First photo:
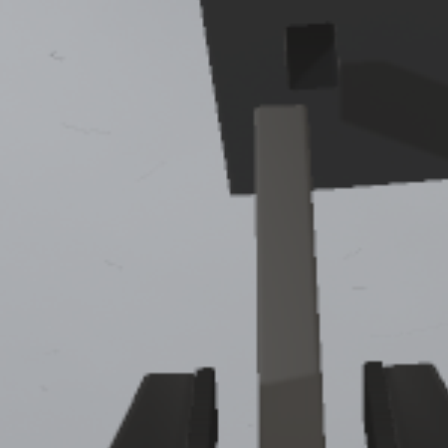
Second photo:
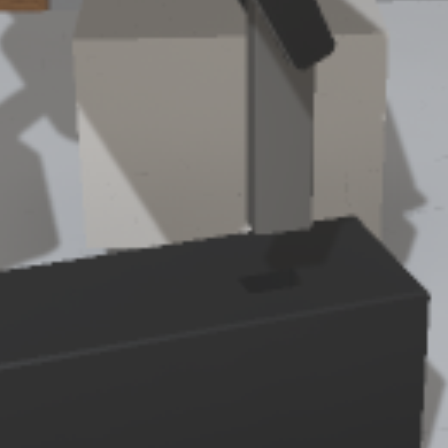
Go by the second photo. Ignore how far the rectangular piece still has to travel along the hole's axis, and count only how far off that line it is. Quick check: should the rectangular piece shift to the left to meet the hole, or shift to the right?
It should shift to the left.

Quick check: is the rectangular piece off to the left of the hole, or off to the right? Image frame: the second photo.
It's off to the right.

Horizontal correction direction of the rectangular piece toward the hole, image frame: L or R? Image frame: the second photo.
L

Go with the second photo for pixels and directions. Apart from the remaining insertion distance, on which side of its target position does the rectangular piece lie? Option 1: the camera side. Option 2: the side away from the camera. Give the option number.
1

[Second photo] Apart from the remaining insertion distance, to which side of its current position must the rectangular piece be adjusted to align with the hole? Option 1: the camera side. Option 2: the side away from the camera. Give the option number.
2
